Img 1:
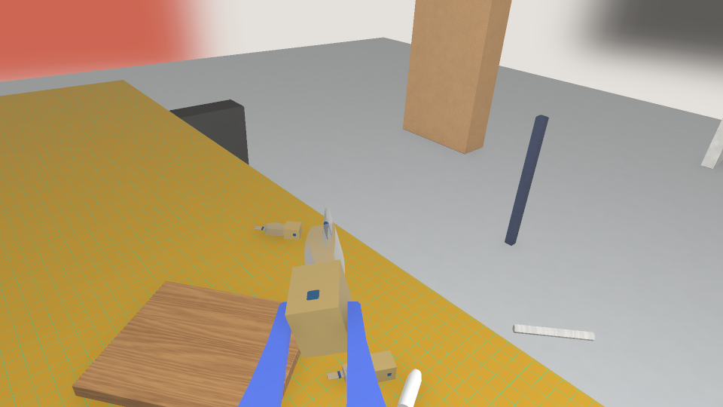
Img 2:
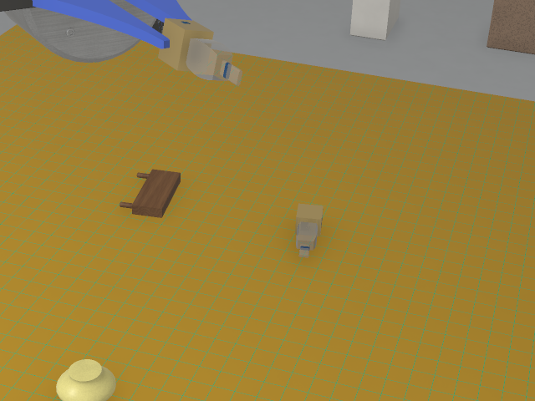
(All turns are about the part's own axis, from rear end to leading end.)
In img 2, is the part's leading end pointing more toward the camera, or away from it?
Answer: toward

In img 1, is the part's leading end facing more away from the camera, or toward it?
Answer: away

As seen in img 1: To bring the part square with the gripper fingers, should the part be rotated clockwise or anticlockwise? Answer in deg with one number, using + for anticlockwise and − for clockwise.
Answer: -12
